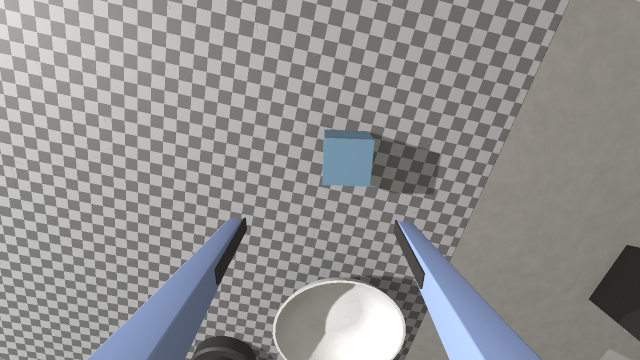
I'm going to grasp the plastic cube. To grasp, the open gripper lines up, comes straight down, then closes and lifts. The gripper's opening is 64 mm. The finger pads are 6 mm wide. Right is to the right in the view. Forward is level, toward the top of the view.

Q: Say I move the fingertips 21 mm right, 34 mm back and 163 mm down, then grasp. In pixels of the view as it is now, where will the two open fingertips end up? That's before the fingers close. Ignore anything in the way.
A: (310, 175) and (372, 176)

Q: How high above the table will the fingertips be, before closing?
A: 17 mm

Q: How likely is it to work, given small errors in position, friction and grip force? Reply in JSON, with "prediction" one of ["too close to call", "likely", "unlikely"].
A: {"prediction": "likely"}
